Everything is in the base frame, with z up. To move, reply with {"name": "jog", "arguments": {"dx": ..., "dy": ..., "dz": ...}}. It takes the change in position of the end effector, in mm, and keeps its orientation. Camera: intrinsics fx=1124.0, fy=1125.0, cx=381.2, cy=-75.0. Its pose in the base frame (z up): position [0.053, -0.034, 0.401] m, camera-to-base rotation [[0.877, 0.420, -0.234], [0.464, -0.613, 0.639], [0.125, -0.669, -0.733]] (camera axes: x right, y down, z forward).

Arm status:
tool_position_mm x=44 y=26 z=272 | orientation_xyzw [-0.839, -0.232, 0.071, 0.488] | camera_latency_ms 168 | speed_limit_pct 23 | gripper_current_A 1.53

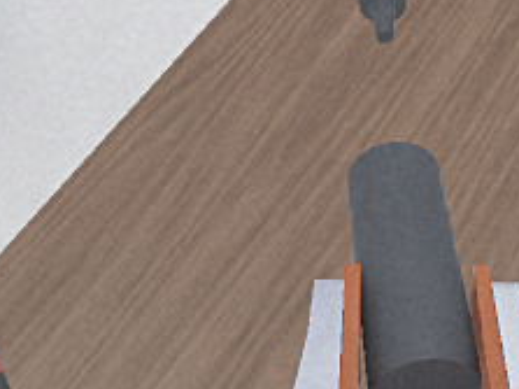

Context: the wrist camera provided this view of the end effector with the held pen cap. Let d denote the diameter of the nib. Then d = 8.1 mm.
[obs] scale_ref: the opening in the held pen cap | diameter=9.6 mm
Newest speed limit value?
23%
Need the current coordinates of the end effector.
x=44 y=26 z=272
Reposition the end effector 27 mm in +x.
{"name": "jog", "arguments": {"dx": 27, "dy": 0, "dz": 0}}
